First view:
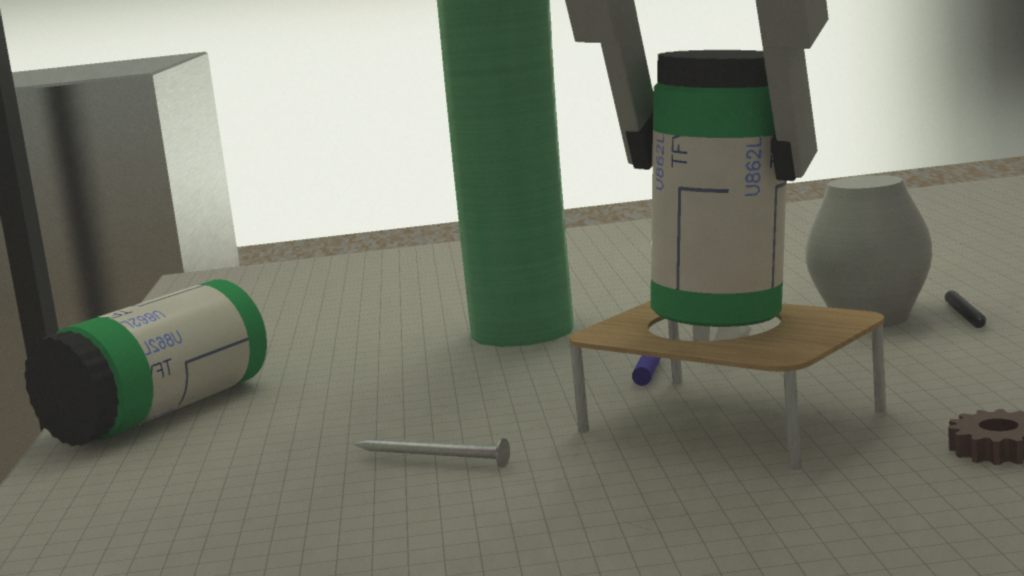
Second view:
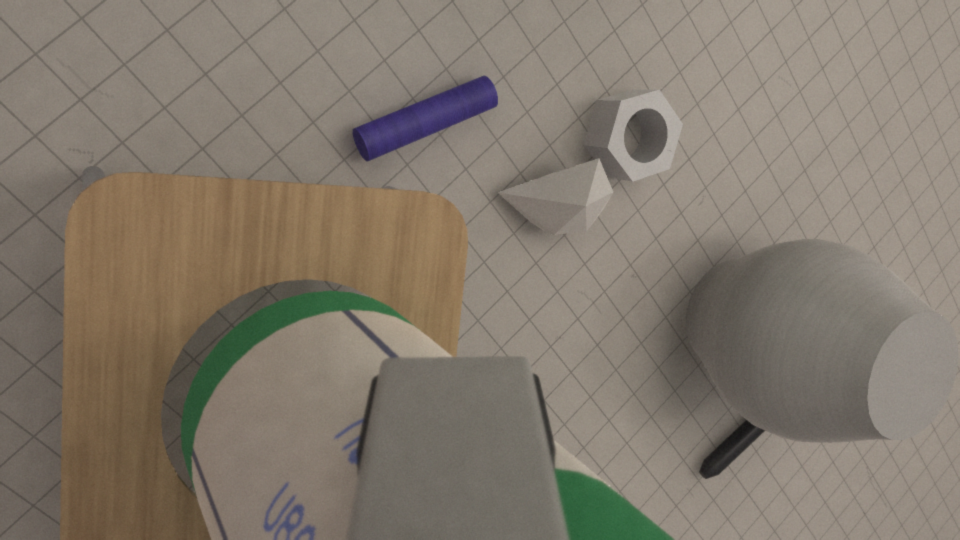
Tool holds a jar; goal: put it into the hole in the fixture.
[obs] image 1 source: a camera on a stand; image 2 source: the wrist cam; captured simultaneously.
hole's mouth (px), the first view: [714, 322]
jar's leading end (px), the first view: [715, 310]
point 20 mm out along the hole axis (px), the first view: [711, 279]
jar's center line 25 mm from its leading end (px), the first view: [716, 256]
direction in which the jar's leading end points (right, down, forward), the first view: [0.01, 0.97, 0.24]
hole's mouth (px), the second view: [299, 405]
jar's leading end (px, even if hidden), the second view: [314, 410]
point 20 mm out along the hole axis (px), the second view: [322, 439]
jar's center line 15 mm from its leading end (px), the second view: [336, 440]
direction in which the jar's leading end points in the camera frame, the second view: [-0.48, -0.28, 0.83]
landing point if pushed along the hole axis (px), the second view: [309, 403]
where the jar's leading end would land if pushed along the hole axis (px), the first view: [716, 320]
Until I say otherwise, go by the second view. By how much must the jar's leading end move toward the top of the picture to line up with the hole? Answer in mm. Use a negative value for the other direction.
-0.1
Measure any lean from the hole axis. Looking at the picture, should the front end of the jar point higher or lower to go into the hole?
lower
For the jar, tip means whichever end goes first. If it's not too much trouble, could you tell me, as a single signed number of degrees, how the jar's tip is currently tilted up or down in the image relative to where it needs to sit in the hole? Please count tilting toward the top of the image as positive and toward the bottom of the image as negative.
+5°
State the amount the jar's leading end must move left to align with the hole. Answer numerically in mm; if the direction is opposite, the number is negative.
2.3
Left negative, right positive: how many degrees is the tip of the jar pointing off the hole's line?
-2°
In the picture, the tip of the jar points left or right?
left
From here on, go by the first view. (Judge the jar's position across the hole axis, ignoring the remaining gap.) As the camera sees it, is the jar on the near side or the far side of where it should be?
the far side
